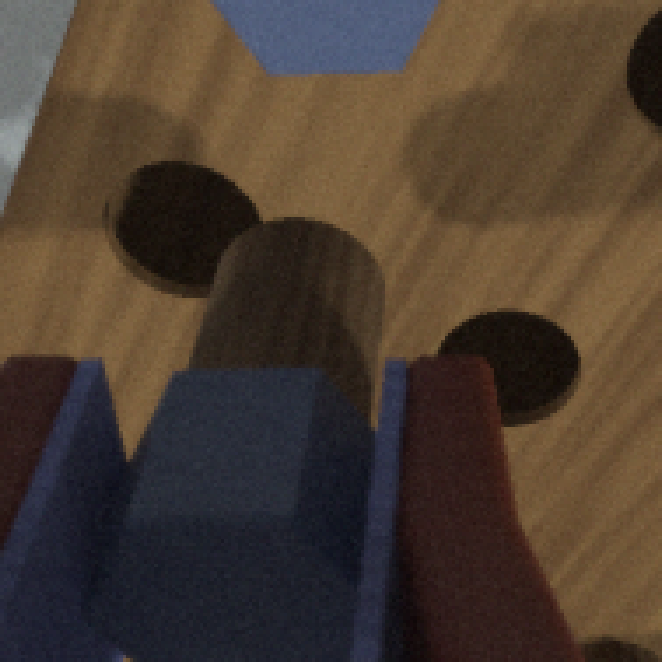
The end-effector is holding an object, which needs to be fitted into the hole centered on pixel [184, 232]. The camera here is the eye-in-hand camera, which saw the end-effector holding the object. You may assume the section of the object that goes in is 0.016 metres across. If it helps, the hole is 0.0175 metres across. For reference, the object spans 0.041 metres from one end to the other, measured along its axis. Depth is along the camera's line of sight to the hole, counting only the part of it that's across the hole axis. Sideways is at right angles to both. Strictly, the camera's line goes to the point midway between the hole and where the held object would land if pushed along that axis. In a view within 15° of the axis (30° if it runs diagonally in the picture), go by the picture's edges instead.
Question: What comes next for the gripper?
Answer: Shift the object 12.8 mm left and 10.7 mm away from the camera. Then push it straight in.
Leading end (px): [301, 290]
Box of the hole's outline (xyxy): [103, 161, 265, 297]
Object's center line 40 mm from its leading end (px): [233, 608]
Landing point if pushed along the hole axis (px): [323, 187]
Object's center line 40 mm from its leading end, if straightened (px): [233, 608]
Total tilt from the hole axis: 0 degrees
